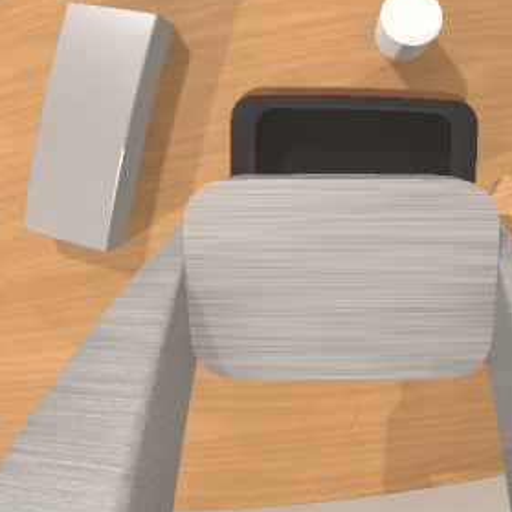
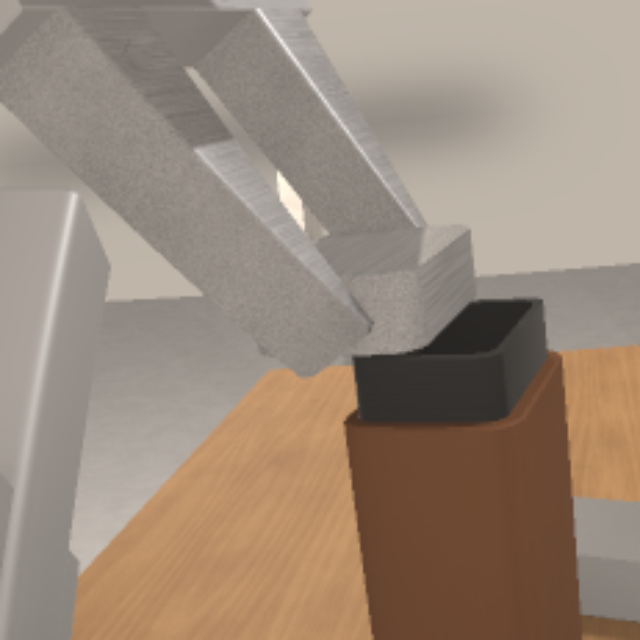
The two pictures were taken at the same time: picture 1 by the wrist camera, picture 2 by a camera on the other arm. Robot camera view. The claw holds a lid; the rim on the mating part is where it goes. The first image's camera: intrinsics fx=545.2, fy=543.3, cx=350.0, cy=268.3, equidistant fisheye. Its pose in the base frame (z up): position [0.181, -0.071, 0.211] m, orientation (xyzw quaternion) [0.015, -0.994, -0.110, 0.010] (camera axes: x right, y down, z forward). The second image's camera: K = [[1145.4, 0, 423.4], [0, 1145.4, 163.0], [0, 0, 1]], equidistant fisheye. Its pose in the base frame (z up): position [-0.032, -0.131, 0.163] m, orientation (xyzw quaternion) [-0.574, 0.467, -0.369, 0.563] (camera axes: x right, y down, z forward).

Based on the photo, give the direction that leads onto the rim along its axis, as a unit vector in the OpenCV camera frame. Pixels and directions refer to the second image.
[0.10, 0.99, 0.09]
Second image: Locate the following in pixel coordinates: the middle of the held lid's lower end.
(374, 321)
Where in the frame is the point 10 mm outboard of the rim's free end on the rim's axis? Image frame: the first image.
(355, 175)
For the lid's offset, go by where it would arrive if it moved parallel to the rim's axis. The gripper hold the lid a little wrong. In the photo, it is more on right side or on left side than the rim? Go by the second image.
Left side
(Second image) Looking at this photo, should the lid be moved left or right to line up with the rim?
It should be moved right.
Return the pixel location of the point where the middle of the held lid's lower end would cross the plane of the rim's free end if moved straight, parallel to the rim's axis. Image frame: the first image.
(341, 263)
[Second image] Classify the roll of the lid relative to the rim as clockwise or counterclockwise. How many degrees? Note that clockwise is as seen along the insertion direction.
counterclockwise, 1°
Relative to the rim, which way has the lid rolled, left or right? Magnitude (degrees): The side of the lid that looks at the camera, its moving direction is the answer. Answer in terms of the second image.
right, 1°
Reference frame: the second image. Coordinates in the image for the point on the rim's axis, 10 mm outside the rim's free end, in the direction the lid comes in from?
(449, 277)
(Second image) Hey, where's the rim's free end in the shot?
(453, 326)
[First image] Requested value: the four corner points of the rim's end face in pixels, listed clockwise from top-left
(232, 95), (478, 102), (471, 251), (231, 246)
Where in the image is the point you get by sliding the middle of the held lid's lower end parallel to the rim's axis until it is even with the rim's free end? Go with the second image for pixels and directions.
(374, 326)
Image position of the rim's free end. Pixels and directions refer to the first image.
(354, 172)
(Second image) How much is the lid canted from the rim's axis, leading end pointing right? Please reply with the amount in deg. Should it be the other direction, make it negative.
0
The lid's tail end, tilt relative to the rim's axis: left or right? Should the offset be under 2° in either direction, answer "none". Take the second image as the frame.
none
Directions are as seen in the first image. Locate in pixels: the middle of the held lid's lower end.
(341, 264)
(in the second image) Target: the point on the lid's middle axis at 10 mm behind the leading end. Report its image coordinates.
(368, 274)
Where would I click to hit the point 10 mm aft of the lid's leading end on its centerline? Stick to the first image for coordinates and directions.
(341, 277)
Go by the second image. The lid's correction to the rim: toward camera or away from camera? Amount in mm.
Toward camera, 7.4 mm.
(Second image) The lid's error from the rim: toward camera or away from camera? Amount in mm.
Away from camera, 7.4 mm.
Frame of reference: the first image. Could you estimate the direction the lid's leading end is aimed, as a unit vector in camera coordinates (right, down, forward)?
[-0.02, -0.23, 0.97]
